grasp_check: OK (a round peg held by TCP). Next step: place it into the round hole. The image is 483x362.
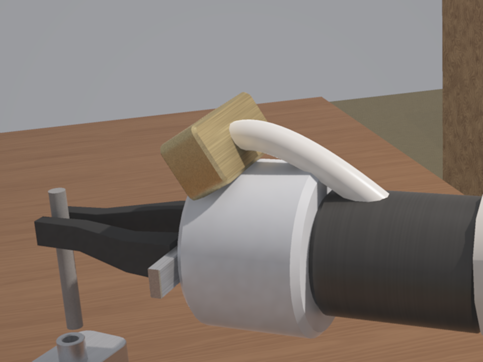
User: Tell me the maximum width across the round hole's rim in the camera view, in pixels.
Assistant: 17 px
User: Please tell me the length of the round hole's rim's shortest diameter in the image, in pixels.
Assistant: 7 px
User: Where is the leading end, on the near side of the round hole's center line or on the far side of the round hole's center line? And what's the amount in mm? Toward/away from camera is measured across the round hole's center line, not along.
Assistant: near side, 2.6 mm
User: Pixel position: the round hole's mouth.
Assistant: [70, 338]
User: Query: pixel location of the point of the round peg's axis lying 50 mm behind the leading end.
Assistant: [63, 239]
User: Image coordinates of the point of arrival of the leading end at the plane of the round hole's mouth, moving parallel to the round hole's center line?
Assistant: [76, 339]
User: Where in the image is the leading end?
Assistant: [75, 326]
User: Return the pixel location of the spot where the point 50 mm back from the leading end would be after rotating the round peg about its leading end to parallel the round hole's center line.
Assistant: [63, 239]
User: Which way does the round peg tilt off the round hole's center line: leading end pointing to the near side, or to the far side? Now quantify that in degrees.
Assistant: 0°
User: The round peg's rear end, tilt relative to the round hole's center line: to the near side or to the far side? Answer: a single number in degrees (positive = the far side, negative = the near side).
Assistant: 0
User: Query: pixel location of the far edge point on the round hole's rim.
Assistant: [70, 334]
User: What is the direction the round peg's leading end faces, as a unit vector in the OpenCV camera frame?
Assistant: [0.07, 0.95, 0.30]
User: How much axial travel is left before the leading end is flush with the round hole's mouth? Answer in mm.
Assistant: 8.0 mm
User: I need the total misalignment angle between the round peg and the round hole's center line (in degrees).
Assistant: 0°
